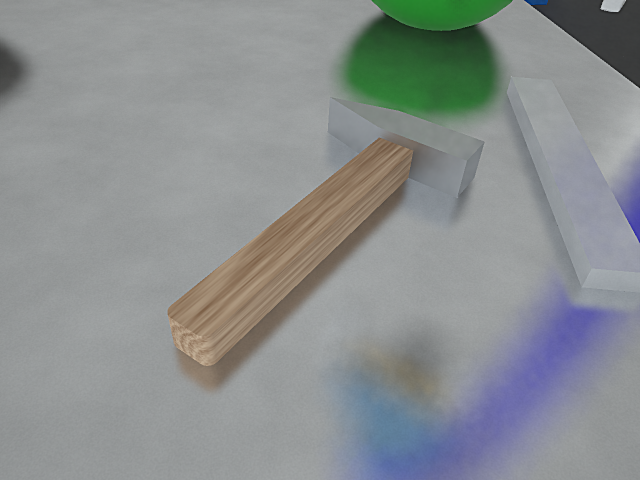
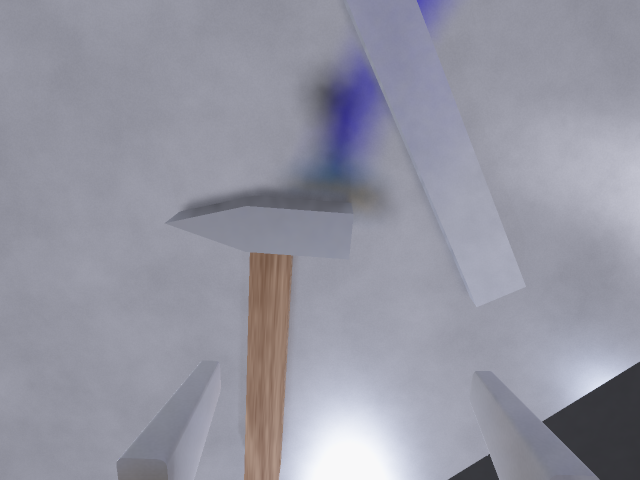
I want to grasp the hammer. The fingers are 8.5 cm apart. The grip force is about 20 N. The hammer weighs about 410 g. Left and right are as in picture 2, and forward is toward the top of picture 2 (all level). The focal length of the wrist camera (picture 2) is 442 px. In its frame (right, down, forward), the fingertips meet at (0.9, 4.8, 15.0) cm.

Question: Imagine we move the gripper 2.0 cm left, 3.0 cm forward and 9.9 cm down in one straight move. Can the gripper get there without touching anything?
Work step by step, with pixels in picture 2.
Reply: Path of the gripper's tip: (345, 380) to (300, 218)
Height above the table: 11.6 cm to 1.7 cm
After 9.8 cm, a finger hits the hammer at (218, 213).
Answer: No
